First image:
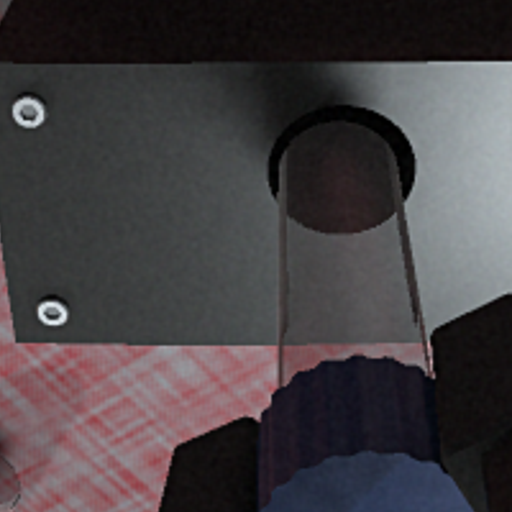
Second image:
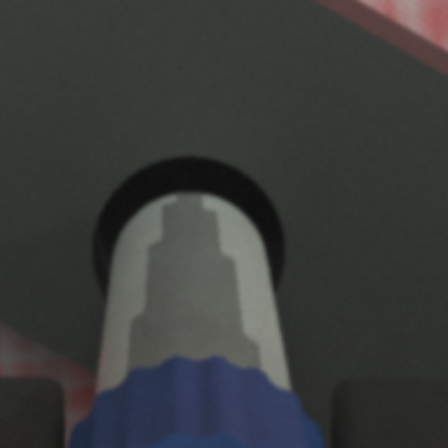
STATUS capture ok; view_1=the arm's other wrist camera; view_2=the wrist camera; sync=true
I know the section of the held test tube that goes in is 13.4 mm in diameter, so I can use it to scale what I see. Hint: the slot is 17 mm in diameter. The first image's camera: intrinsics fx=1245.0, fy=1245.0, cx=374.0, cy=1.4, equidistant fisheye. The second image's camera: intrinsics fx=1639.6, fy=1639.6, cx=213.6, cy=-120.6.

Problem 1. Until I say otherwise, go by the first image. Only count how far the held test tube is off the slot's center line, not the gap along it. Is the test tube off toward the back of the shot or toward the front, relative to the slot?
Toward the front
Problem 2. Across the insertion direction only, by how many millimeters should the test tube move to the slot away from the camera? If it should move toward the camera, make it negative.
+0.8 mm
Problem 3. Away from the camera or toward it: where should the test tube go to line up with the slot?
Away from it
